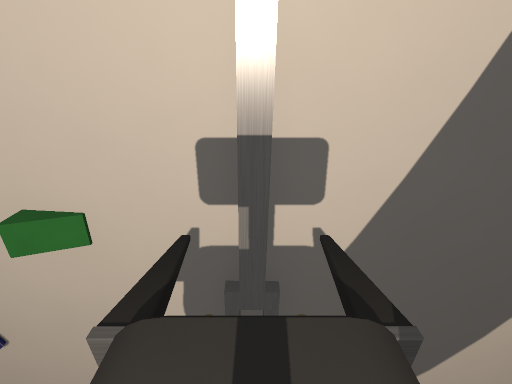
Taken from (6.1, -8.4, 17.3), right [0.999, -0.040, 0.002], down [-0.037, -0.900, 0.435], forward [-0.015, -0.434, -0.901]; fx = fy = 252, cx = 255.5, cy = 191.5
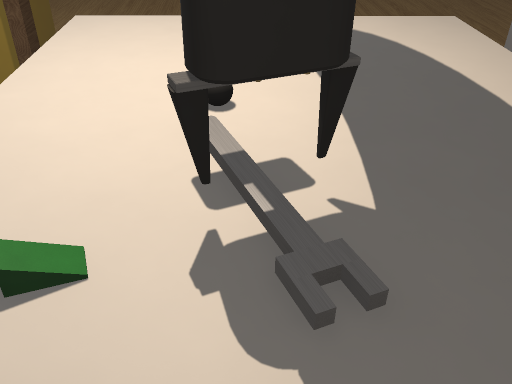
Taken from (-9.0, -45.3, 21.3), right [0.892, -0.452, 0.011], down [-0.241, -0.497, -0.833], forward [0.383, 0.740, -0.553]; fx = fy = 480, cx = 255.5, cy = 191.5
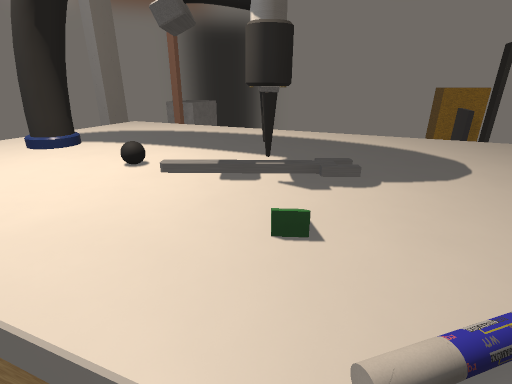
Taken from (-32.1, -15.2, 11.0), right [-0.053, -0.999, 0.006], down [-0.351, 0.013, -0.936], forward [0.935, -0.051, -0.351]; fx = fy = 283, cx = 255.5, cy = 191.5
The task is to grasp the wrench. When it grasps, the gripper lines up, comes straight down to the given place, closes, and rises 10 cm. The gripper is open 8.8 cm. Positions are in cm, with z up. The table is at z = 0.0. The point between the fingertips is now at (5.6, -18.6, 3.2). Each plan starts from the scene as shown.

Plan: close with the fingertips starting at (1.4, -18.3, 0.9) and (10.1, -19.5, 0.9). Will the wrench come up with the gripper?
Yes.

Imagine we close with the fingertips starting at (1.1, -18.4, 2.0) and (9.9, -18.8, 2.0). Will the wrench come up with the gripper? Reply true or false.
false

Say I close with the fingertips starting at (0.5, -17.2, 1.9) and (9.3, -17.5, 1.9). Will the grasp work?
No.

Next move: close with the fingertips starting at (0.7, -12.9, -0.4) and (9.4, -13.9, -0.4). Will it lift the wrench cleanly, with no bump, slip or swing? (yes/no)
no

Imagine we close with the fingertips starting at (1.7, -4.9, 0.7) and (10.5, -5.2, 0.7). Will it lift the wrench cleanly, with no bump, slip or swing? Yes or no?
No

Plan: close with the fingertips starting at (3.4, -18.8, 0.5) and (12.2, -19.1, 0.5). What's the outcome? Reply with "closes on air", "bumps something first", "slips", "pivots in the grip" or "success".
success

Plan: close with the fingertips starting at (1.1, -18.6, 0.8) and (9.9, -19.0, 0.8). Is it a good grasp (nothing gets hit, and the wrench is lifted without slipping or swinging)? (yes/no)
yes
